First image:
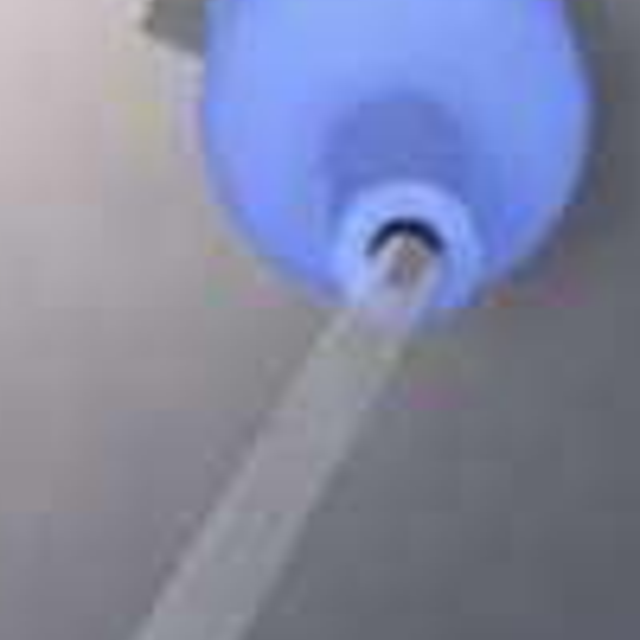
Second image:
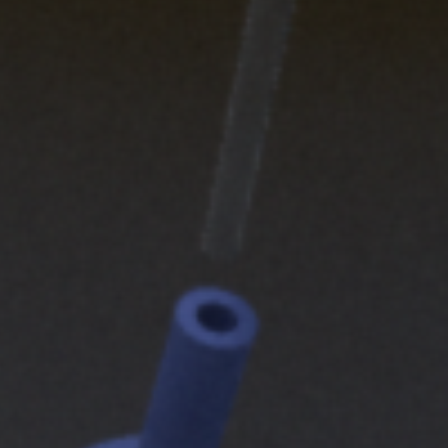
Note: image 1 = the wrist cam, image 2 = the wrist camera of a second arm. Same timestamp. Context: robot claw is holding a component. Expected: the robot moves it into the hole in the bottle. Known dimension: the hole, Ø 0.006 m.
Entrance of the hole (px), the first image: (406, 254)
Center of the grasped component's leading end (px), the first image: (407, 266)
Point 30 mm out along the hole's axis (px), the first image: (417, 366)
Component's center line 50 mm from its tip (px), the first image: (275, 491)
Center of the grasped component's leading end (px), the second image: (220, 247)
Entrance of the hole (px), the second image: (216, 317)
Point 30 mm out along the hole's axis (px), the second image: (267, 147)
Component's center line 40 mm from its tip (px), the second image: (266, 29)
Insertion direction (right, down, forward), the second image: [-0.16, 0.76, 0.62]
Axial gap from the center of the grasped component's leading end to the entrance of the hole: 12 mm
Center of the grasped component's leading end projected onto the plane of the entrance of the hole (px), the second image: (202, 310)
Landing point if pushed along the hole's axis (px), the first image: (404, 226)
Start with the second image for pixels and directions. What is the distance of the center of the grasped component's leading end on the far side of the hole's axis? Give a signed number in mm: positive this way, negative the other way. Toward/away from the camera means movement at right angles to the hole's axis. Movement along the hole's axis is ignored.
1
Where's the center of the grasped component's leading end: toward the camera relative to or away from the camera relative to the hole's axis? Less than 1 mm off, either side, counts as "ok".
ok
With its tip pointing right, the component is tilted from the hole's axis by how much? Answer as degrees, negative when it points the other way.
3
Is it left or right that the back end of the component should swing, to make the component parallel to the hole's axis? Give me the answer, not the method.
Right
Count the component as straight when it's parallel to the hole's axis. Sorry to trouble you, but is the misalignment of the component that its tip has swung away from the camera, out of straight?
Yes
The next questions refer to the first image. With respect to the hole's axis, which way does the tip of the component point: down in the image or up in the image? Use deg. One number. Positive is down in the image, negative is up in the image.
-1
